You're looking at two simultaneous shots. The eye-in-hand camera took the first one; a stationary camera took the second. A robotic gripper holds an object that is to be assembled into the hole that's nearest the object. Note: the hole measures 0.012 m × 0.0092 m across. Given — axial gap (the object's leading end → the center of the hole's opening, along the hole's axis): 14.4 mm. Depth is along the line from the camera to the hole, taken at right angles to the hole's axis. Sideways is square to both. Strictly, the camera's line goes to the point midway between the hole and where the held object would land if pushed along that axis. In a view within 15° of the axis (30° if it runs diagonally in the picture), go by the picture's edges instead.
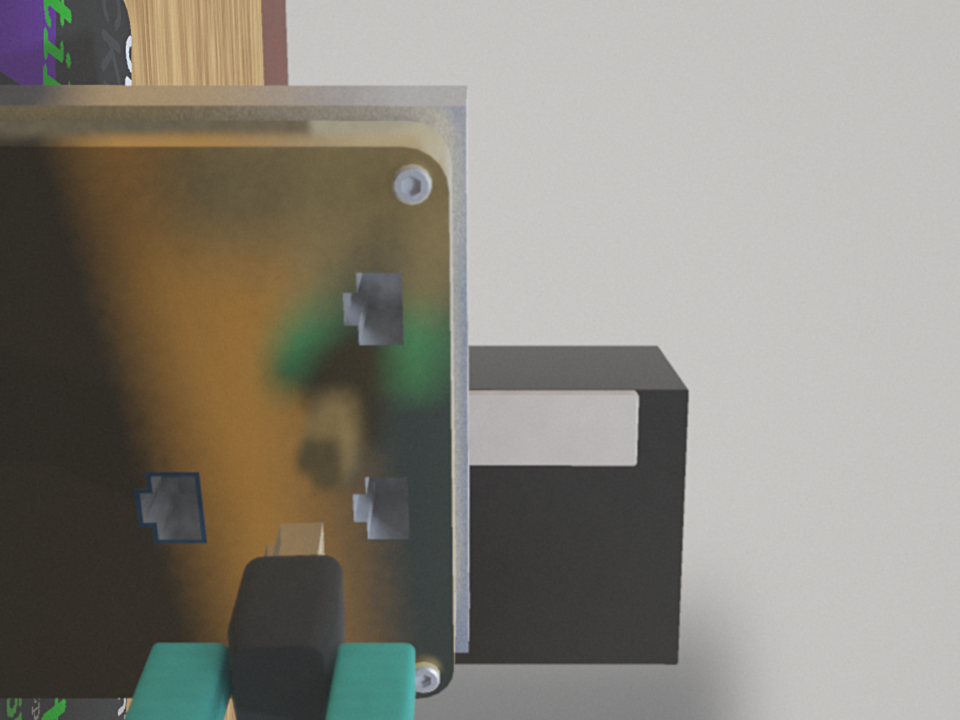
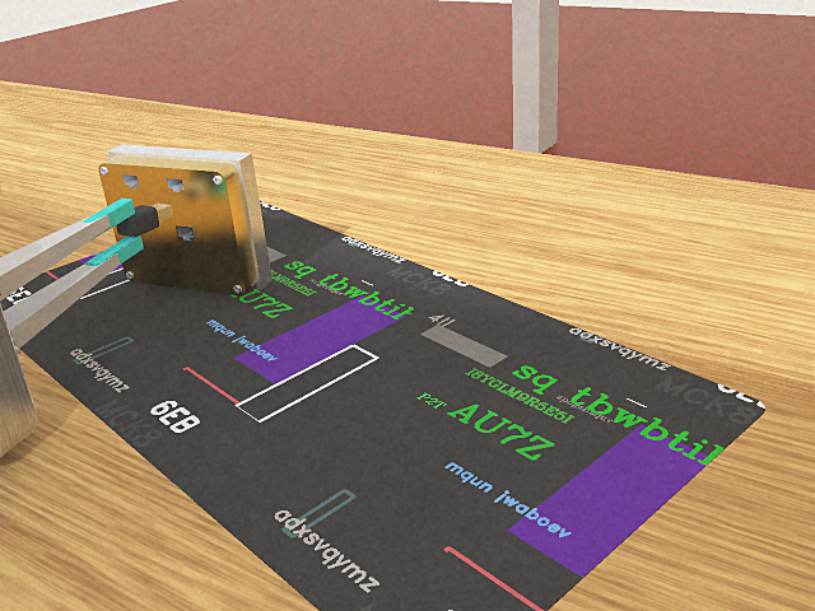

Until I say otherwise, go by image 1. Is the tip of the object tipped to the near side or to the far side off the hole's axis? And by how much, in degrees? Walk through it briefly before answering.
Tip at [303, 556]
30 mm back along its center line: [285, 658]
If it were straight, that would be at [273, 682]
The difference has a component of 24.5 px to the near side
At about 5.97 px/mm, that's 24.5 / 5.97 = 4.1 mm
Its back end leans asin(4.1 / 30) = 8° that way, so its tip points to the far side
=> 8° to the far side
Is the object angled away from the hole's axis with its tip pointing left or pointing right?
left
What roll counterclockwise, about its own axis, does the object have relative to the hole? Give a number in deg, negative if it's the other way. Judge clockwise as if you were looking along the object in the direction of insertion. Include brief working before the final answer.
Across its tip, its midline runs from [275, 557] to [331, 555]
Matched to the hole, that would run from [275, 557] to [331, 555]
So it's rolled about 0°
=> 0
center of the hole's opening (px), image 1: [387, 508]
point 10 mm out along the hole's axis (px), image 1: [383, 541]
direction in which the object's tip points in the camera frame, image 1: [-0.06, -0.30, 0.95]
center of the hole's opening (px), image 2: [175, 183]
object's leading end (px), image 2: [166, 208]
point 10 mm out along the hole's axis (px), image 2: [166, 189]
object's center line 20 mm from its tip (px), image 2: [144, 218]
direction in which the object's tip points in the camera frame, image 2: [0.47, -0.39, 0.79]
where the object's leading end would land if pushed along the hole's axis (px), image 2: [178, 200]
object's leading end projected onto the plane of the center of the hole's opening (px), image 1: [314, 508]
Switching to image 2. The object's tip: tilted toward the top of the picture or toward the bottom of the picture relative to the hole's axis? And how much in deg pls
7° down
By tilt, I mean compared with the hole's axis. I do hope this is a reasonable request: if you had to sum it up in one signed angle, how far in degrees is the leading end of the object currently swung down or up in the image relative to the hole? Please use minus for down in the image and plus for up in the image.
-7°
